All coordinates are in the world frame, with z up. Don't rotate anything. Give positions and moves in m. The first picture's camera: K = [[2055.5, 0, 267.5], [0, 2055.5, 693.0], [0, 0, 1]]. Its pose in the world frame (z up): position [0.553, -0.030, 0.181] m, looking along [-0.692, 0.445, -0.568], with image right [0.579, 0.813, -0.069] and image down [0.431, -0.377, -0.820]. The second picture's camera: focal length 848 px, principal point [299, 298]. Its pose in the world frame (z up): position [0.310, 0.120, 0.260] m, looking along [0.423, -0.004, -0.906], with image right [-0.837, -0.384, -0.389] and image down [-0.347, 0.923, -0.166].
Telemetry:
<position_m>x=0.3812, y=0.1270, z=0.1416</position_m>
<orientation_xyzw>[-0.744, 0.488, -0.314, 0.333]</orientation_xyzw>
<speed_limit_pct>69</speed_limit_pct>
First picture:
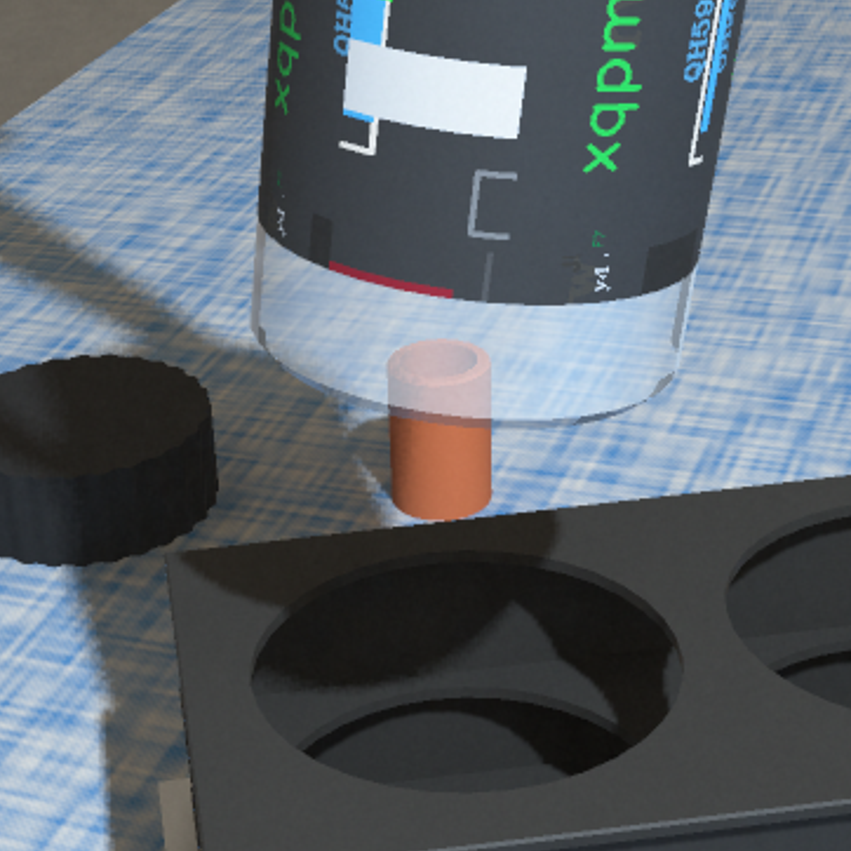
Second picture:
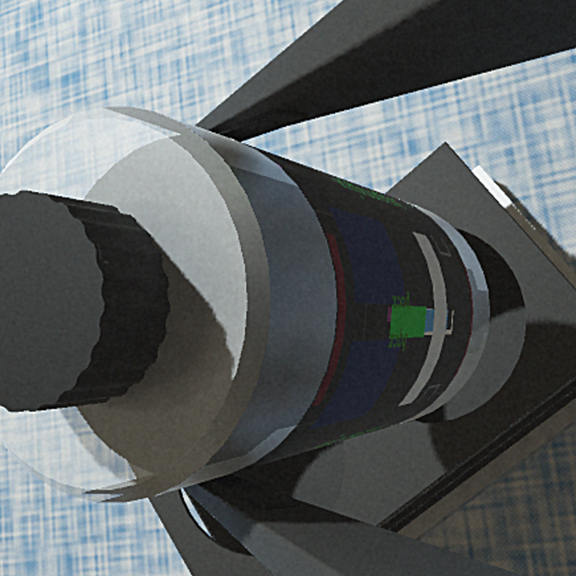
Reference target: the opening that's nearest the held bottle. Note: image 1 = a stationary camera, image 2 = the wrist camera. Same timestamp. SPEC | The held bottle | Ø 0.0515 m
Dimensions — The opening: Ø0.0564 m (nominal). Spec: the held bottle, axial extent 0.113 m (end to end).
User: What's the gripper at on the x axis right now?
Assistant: 0.3812 m
